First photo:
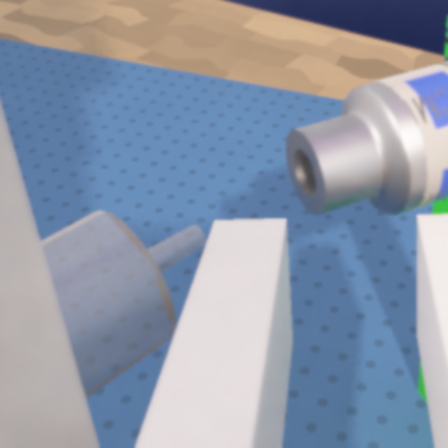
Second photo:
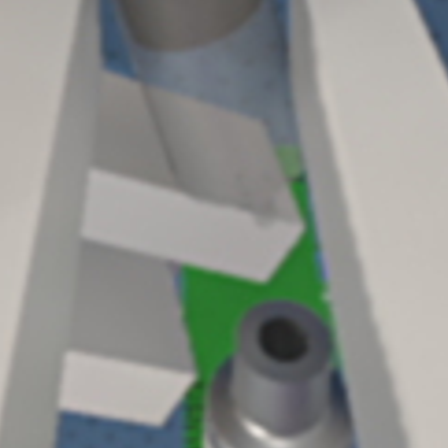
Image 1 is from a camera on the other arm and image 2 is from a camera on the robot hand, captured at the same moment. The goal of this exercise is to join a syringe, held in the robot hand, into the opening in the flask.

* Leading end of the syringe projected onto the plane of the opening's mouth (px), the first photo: (313, 196)
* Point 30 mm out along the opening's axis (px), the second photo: (293, 184)
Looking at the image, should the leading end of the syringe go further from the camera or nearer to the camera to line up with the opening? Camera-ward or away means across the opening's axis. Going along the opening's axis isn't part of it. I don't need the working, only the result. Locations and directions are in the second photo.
Nearer
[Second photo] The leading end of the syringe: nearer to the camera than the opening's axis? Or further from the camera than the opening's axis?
Further
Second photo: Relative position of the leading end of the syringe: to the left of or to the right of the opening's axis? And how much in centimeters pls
Left, 0.4 cm
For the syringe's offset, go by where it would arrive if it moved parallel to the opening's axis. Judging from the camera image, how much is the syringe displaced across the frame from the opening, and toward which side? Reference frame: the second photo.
4 mm toward the left
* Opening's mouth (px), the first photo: (304, 172)
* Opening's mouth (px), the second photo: (283, 339)
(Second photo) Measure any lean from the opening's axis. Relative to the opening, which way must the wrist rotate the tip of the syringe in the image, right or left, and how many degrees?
Left, 18 degrees
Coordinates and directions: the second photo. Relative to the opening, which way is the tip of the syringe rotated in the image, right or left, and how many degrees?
Right, 18 degrees
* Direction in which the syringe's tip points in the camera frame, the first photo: [0.68, -0.37, 0.63]
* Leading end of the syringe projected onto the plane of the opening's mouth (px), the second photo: (261, 322)
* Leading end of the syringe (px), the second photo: (266, 219)
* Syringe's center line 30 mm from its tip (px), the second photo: (211, 56)
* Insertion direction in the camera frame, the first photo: [0.87, -0.23, 0.43]
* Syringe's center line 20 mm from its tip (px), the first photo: (88, 302)
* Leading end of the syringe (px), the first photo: (198, 234)
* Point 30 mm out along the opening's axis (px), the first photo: (133, 225)
